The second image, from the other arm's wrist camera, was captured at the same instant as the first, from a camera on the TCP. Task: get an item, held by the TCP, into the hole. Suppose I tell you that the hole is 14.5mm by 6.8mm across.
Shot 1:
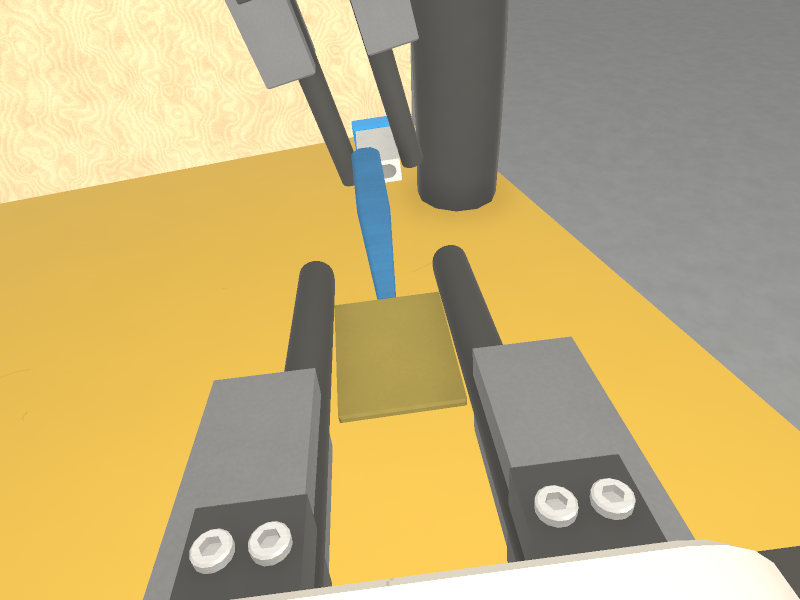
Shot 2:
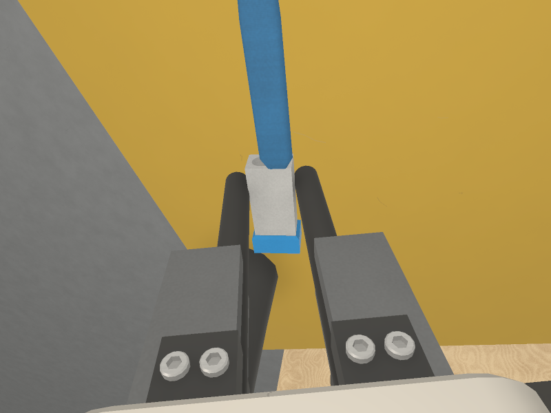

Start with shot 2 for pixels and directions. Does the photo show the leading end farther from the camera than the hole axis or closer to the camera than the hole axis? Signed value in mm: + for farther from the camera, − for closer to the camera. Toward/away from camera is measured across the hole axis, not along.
-15.0
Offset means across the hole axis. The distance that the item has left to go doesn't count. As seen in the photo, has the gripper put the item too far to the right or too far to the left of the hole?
It has put it too far to the right.
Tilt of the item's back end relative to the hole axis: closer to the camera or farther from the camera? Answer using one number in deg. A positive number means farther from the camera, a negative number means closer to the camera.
0
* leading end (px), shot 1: (364, 150)
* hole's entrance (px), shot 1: (380, 172)
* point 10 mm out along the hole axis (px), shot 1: (382, 183)
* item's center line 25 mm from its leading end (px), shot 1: (368, 178)
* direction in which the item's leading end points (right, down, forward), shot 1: [-0.11, -0.65, 0.75]
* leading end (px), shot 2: (277, 167)
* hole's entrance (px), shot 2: (269, 161)
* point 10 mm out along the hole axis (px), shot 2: (267, 139)
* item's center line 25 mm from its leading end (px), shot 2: (269, 101)
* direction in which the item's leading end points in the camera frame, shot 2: [0.10, 0.78, 0.61]
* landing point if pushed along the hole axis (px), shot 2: (278, 181)
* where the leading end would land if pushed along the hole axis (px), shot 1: (364, 144)
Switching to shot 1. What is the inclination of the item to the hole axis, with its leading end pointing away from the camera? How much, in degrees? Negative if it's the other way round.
0
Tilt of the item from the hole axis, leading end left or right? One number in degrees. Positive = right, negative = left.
-1
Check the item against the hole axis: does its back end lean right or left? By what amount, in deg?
1° right
